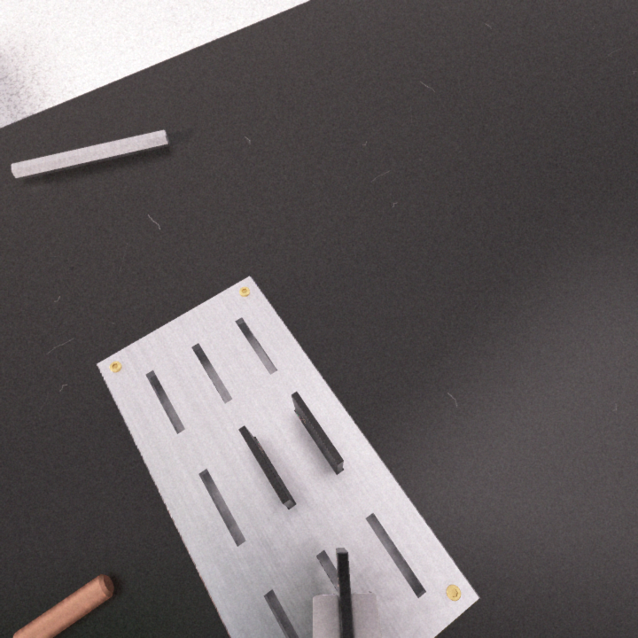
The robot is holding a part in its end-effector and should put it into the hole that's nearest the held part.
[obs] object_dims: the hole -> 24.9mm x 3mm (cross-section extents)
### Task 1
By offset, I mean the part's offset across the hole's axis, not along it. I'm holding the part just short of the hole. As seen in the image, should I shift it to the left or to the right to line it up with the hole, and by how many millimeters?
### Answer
To the right, 1.0 mm
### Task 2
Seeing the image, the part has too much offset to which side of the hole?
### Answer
The left
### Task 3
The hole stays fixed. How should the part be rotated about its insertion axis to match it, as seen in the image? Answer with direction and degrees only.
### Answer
counterclockwise 31 degrees
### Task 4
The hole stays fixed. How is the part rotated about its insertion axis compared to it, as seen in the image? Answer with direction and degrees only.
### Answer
clockwise 31 degrees
